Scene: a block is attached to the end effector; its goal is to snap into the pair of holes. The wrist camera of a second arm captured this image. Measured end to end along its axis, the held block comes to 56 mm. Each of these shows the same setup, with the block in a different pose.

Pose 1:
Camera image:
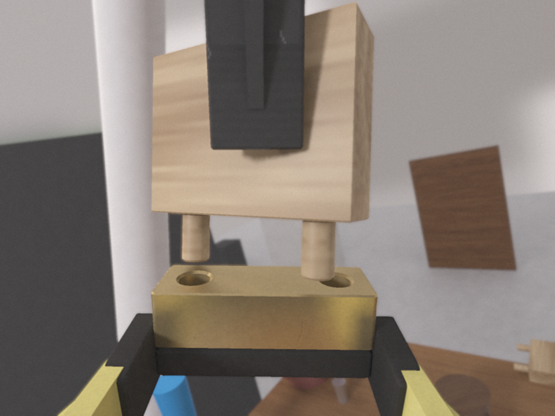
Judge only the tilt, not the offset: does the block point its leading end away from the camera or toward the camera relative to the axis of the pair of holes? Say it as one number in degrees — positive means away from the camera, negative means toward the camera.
-11.2
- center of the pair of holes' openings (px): [265, 278]
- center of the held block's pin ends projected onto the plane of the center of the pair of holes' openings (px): [250, 280]
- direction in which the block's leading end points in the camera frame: [-0.02, 1.00, 0.03]
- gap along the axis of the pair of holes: 3 mm

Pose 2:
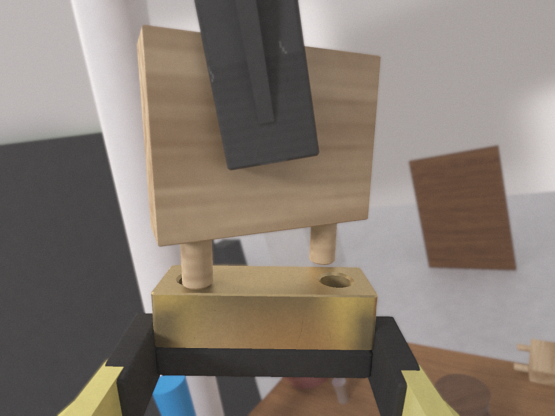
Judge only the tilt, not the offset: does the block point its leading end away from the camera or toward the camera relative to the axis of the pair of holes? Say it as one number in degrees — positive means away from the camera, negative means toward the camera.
0.5
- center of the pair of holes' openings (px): [265, 278]
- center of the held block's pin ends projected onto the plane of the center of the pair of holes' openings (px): [265, 272]
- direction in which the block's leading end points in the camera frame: [-0.01, 0.97, 0.23]
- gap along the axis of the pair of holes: 0 mm

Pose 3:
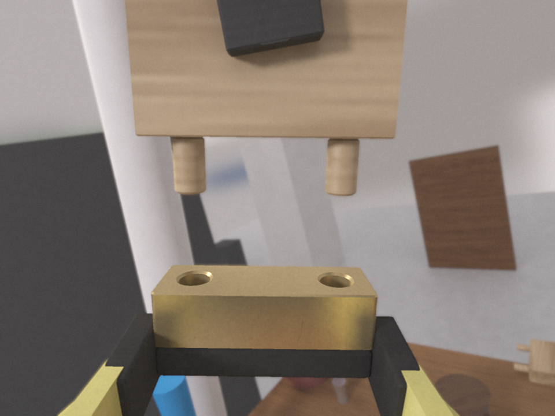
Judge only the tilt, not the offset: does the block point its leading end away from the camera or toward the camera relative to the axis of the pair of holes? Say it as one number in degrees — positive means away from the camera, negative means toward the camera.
0.0
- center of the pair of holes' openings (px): [265, 278]
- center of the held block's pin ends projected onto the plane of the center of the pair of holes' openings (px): [265, 278]
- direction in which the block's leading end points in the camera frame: [-0.01, 0.98, 0.22]
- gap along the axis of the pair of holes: 23 mm
